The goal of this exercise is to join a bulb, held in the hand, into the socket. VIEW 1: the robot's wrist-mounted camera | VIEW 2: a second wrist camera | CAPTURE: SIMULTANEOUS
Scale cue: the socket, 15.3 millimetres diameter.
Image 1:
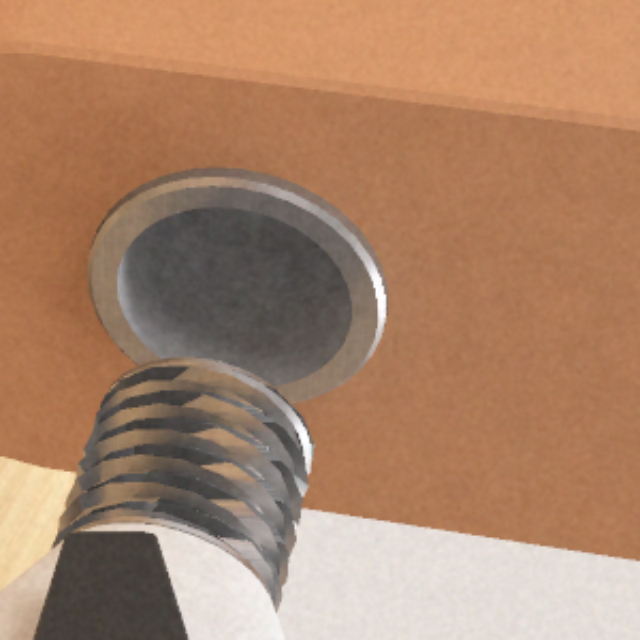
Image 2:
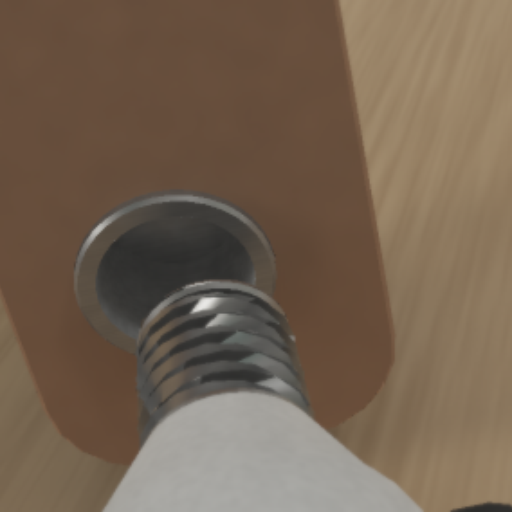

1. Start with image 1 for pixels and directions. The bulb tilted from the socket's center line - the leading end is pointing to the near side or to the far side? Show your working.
If it were straight, the bulb would be seen about 46° from end-on
It's seen about 48° from end-on
Its tail end leans 48 - 46 = 2° to the far side, so its leading end points to the near side
So: Near side
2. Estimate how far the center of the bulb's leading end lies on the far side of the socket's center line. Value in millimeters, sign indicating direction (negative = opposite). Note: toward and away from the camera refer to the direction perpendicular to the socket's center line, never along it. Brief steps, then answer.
Image 1: leading end at [206, 430], socket at [233, 300]
Image 2: leading end at [213, 338], socket at [176, 284]
Let g be the gap along the axis, d the offset away from image 1's camera, and s the offset to the right in image 1
s ≈ 0.4 mm
In image 1 it looks 8.3 mm out along the axis: 0.68 g + 0.74 d = 8.3
In image 2 it looks 3.1 mm across the axis (right is positive): 1.0 d - 0.04 s = 3.1
Solving: g = 8.8 mm, d = 3.1 mm
So: 3.1
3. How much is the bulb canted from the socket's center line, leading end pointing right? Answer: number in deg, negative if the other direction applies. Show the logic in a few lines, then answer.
Leading end at [206, 430]
10 mm back along its center line: [172, 552]
If it were straight, that would be at [175, 548]
The difference has a component of 2.7 px left
At about 16.96 px/mm, that's 2.7 / 16.96 = 0.2 mm
Its tail end leans asin(0.2 / 10) = 1° that way, so its leading end points right
So: 1
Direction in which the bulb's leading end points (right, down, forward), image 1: [0.23, -0.66, 0.72]
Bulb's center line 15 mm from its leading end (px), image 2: [233, 473]
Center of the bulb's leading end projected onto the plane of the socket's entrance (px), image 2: [208, 277]
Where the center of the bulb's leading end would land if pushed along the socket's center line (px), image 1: [230, 336]
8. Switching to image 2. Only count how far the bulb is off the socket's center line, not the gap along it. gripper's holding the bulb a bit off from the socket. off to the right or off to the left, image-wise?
to the right
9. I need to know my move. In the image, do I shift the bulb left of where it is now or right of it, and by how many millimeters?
Left of it, 3.1 mm
